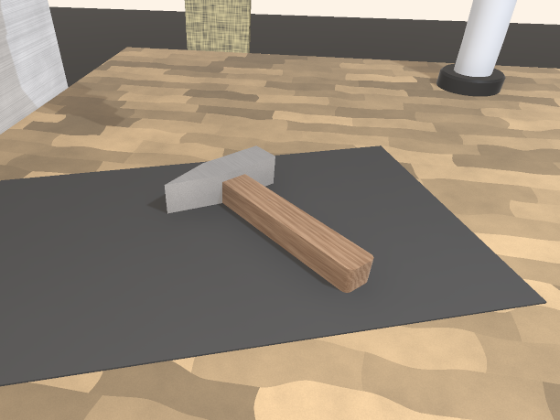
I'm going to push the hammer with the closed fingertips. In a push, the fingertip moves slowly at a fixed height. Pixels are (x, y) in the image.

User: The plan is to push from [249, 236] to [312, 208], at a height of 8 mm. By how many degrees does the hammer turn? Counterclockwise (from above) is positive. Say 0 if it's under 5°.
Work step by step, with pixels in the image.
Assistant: In the image, it goes mostly right.
The center of mass is at [232, 181]. Projected to the push's height, it's at [232, 187].
The push's line passes below the center of mass.
Pushing right, below the center of mass, turns it counterclockwise.
Answer: 41
